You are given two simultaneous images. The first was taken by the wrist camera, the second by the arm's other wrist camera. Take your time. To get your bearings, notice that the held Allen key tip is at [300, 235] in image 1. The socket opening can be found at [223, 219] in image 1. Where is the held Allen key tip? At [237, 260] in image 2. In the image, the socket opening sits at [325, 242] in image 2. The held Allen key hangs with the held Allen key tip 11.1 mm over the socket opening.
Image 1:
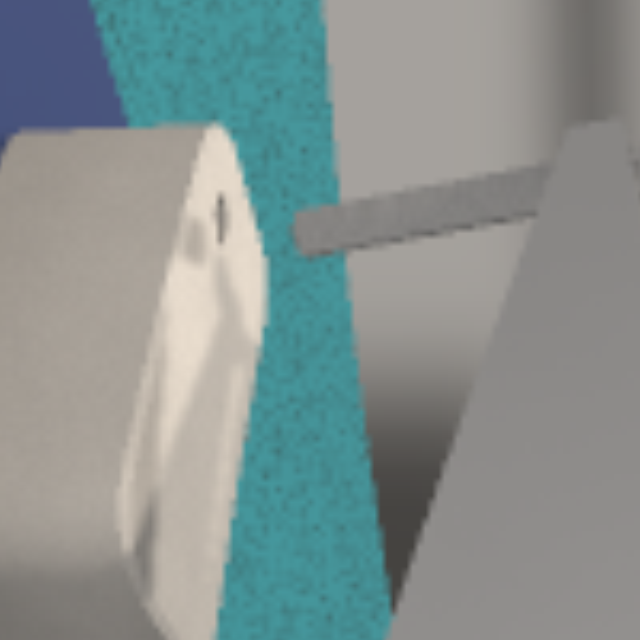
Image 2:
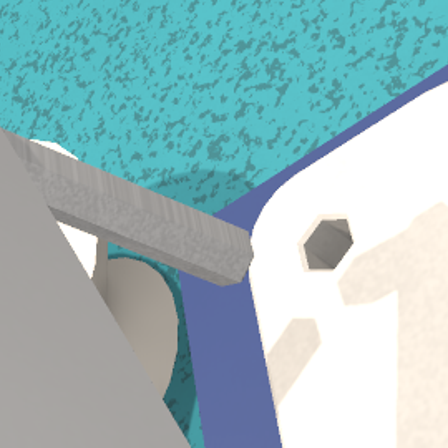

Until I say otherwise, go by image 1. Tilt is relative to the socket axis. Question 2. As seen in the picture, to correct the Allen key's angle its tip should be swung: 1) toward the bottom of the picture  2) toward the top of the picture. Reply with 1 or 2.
2
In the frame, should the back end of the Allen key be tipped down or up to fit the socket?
down
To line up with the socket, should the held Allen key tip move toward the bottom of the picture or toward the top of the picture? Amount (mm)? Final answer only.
2 mm up
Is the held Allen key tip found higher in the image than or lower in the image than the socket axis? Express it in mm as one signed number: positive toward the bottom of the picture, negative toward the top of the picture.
2
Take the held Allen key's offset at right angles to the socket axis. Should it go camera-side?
No.
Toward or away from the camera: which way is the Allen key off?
Toward the camera
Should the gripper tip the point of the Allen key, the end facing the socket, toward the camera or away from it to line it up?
Toward the camera
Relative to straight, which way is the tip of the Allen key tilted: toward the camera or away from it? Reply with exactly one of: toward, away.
away
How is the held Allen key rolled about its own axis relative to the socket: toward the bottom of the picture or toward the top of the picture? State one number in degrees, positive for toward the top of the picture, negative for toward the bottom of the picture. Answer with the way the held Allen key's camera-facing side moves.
-3
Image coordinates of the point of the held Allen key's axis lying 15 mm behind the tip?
[422, 212]
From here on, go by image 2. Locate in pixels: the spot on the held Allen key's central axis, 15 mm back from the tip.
[107, 206]
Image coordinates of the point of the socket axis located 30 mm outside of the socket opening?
[123, 97]
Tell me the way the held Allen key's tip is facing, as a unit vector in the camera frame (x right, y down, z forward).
[0.85, 0.39, 0.36]
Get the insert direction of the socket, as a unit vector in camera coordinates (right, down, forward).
[0.71, 0.52, 0.47]
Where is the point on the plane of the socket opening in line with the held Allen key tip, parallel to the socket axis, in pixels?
[309, 308]
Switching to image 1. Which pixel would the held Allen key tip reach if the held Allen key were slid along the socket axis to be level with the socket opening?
[208, 237]
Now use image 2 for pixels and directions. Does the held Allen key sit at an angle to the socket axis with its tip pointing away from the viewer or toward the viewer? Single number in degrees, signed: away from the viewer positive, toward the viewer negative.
-7
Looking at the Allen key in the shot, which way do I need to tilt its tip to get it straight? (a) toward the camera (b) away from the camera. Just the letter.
b
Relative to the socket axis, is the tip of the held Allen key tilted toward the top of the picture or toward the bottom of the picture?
Up
